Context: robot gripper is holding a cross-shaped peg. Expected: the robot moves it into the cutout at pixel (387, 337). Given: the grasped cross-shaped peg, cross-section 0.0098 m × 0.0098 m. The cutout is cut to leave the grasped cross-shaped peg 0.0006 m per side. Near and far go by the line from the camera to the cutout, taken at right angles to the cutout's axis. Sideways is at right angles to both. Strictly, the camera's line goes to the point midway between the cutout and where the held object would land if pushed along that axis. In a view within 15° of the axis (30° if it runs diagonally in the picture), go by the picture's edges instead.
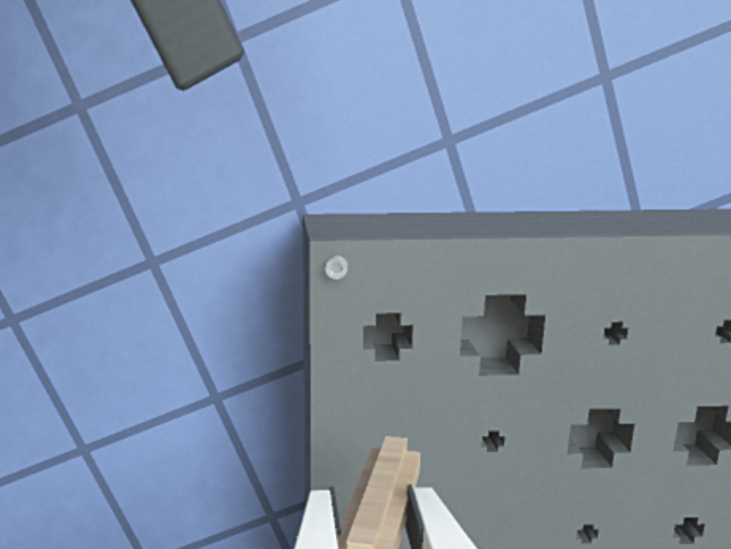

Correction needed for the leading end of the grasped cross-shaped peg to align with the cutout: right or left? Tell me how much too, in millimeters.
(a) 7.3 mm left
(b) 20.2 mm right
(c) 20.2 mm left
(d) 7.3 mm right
d
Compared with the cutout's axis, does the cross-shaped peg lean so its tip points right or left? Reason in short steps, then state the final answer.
Tip at (395, 458)
30 mm back along its center line: (370, 534)
If it were straight, that would be at (419, 531)
The difference has a component of 46.9 px left
At about 5.81 px/mm, that's 46.9 / 5.81 = 8.1 mm
Its rear end leans asin(8.1 / 30) = 16° that way, so its tip points right
Answer: right
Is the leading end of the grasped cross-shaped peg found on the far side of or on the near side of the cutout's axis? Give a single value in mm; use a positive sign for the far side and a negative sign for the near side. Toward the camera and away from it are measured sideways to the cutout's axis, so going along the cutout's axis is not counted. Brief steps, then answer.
Tip at (395, 458), cutout at (387, 337)
Gap along the axis ≈ 27.6 mm
Pushed straight in, it lands at (379, 408)
Its miss has a component of 62.5 px to the far side
Scale that way ≈ 4.18 px/mm
Offset = 62.5 / 4.18 = 15.0 mm
Answer: 15.0
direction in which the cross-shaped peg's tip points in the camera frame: [0.22, -0.44, 0.87]
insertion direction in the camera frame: [-0.06, -0.42, 0.90]
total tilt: 16°
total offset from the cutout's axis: 16.7 mm
